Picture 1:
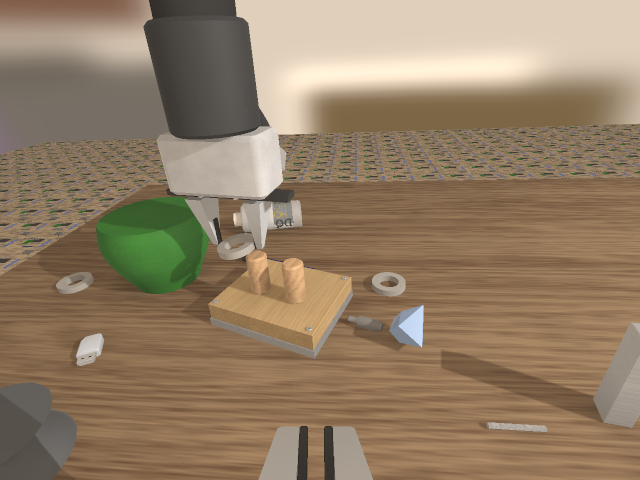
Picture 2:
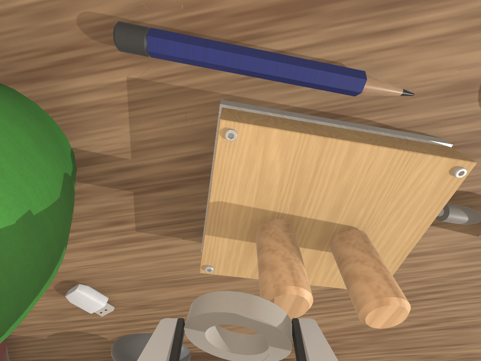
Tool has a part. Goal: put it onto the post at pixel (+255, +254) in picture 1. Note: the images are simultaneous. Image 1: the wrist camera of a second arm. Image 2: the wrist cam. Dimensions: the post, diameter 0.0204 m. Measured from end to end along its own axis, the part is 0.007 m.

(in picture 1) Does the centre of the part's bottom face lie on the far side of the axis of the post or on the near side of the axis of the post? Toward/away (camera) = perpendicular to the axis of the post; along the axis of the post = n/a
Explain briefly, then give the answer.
Picture 1: leading end at (238, 249), post at (255, 254)
Picture 2: leading end at (239, 319), post at (287, 307)
Let g be the gap along the axis, d the offset away from picture 1's camera, and s the offset to the right in picture 1
s ≈ -15.9 mm
In picture 1 it looks 8.1 mm out along the axis: 0.87 g + 0.49 d + 0.01 s = 8.1
In picture 2 it looks 2.1 mm out along the axis: 0.86 g - 0.49 d - 0.17 s = 2.1
Solving: g = 4.4 mm, d = 9.0 mm
Answer: far side

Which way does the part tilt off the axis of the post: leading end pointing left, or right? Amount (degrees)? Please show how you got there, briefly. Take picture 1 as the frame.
Leading end at (238, 249)
10 mm back along its center line: (234, 240)
If it were straight, that would be at (236, 240)
The difference has a component of 1.8 px left
At about 1.06 px/mm, that's 1.8 / 1.06 = 1.7 mm
Its tail end leans asin(1.7 / 10) = 10° that way, so its leading end points right
Answer: 10 degrees right
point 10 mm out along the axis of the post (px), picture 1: (254, 245)
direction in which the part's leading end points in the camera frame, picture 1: [0.21, 0.85, 0.48]
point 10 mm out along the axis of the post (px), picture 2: (292, 334)
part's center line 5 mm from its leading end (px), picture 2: (237, 334)
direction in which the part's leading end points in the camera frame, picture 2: [0.15, -0.58, 0.80]
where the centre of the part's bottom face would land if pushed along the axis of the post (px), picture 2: (239, 308)
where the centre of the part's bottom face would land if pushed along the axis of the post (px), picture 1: (238, 253)
